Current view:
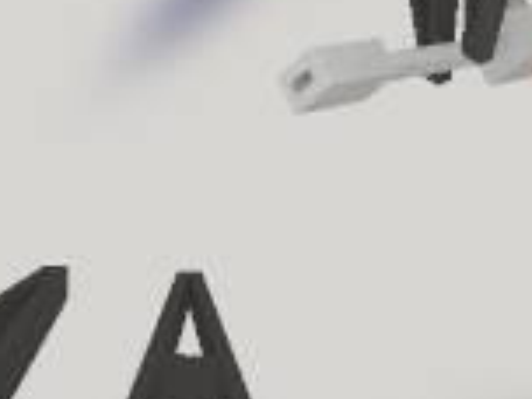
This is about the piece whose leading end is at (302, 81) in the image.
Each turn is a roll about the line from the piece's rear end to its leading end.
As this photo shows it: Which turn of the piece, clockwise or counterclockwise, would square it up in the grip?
Clockwise
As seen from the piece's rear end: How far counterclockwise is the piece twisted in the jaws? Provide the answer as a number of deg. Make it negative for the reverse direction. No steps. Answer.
-9
